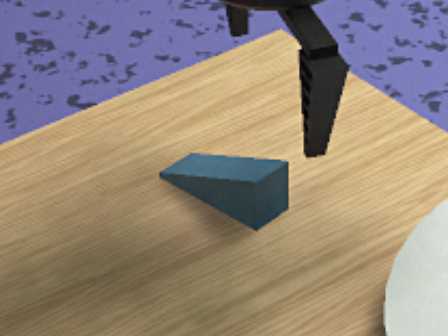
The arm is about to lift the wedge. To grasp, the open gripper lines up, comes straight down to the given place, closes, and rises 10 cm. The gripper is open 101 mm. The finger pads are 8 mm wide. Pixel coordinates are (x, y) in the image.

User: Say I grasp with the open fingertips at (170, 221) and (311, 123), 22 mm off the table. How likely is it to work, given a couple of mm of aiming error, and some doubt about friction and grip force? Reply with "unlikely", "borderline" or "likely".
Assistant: borderline
